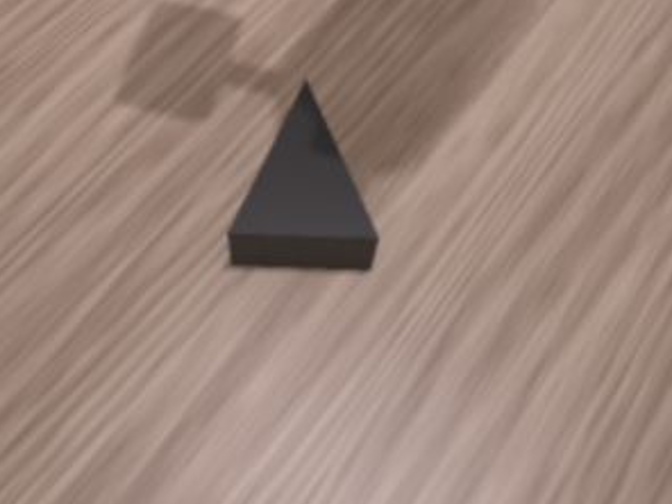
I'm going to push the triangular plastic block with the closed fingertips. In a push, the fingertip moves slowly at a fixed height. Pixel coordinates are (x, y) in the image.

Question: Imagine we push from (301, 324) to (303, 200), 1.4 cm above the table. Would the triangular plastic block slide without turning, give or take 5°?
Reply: Yes.
